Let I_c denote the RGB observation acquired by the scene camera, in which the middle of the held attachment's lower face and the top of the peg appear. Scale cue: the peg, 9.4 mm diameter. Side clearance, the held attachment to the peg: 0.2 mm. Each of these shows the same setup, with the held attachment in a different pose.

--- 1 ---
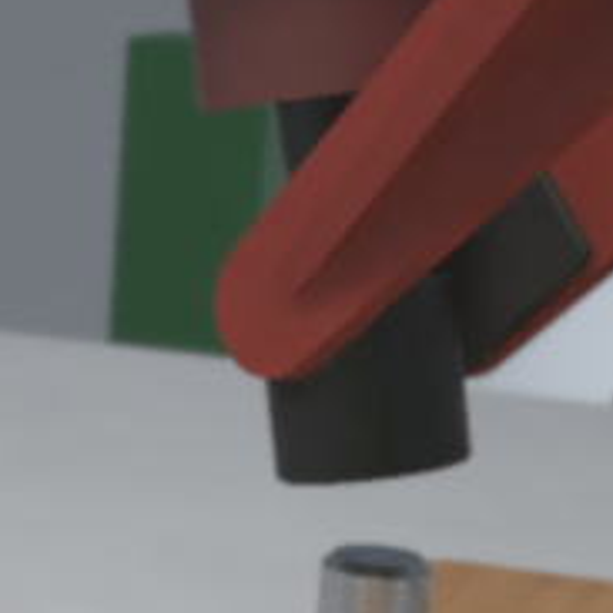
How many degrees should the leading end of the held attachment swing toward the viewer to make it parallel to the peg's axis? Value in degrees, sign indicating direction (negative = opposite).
-3.9
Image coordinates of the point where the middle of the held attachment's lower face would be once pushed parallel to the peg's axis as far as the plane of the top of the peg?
(365, 556)
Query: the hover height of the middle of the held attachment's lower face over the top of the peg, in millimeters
7.2

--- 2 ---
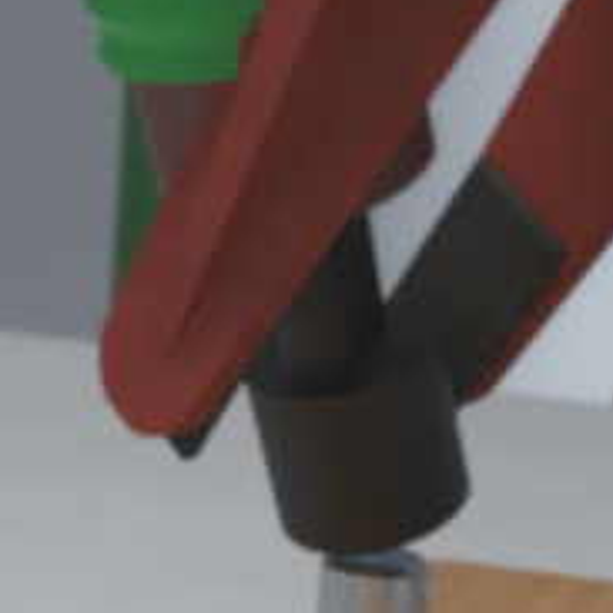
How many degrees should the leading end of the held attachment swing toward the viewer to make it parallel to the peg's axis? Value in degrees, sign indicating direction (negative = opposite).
18.6
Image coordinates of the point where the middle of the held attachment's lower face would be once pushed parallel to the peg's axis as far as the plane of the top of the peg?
(371, 549)
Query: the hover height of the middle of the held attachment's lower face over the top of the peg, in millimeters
3.7

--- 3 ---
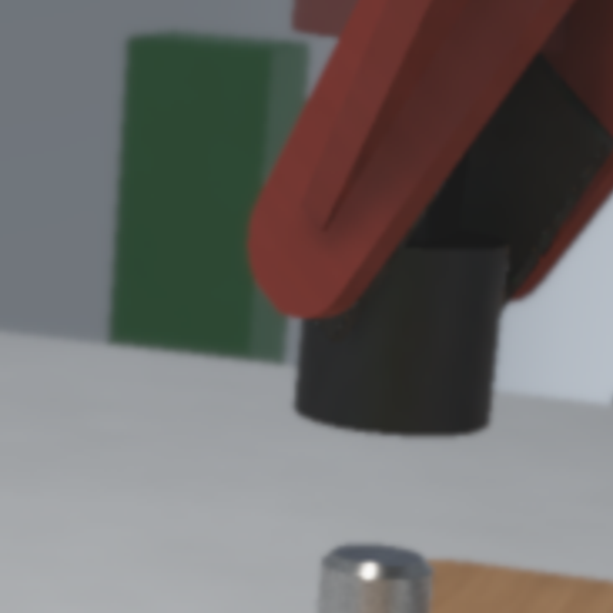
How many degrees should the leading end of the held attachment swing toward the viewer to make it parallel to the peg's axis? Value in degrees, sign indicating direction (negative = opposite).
0.0
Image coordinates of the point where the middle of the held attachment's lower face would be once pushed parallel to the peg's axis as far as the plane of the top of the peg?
(378, 554)
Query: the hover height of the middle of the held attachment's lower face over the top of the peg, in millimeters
11.3

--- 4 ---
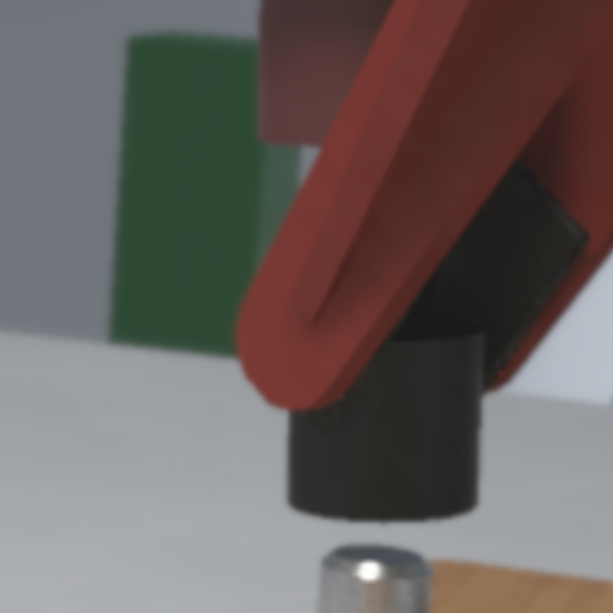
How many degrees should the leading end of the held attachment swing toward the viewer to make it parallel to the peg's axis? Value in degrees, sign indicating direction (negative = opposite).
-1.0
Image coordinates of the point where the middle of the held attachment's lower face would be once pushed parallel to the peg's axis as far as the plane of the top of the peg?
(378, 543)
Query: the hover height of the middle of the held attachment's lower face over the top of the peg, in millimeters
3.2

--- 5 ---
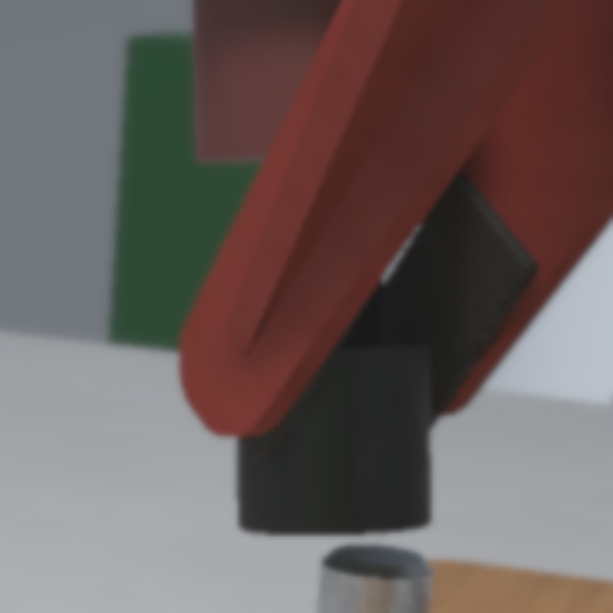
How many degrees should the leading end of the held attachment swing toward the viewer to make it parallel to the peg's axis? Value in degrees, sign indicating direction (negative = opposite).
-6.7
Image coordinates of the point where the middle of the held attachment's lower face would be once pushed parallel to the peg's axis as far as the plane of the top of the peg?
(332, 549)
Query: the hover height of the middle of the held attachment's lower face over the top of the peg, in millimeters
1.9

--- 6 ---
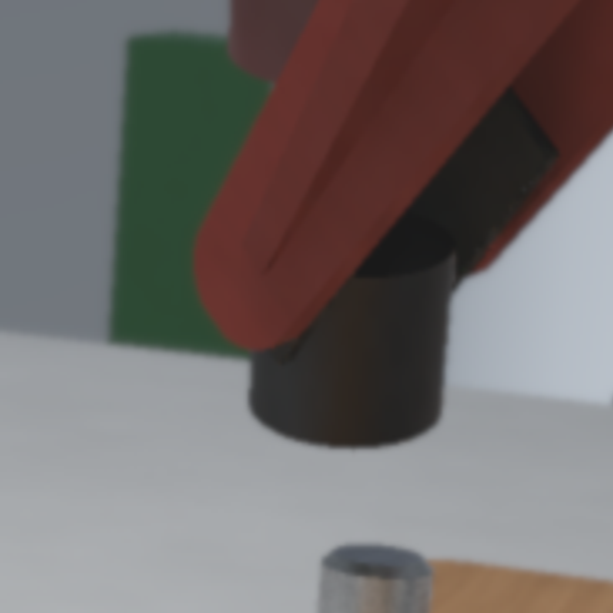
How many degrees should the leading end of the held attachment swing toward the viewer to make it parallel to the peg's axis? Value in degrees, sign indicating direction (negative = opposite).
14.3
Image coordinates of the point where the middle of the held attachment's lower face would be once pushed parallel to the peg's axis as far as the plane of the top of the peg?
(333, 541)
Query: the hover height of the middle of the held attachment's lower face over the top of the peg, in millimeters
11.1

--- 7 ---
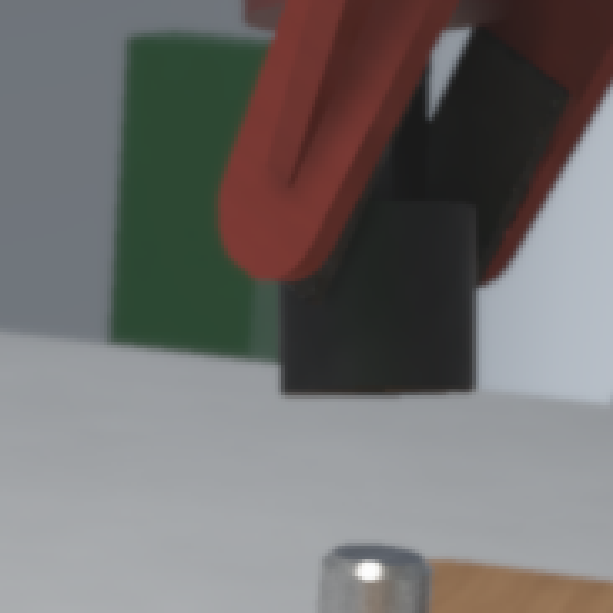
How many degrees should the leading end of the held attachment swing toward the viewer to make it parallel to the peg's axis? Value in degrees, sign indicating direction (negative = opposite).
-11.2
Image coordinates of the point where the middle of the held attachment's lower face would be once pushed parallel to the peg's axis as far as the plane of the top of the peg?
(362, 551)
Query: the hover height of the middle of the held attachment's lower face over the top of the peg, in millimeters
13.0

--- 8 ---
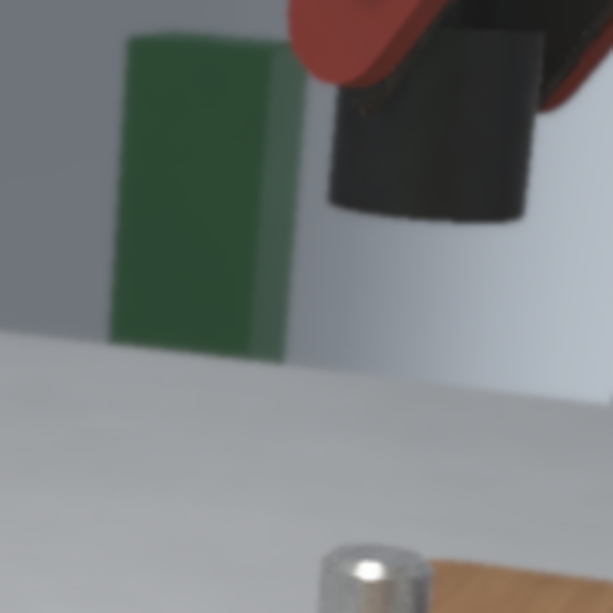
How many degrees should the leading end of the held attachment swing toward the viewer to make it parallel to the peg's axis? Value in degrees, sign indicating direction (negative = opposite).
-0.3
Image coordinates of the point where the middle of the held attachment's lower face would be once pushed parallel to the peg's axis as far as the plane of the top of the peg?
(393, 546)
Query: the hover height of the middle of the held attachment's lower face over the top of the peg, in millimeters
27.4
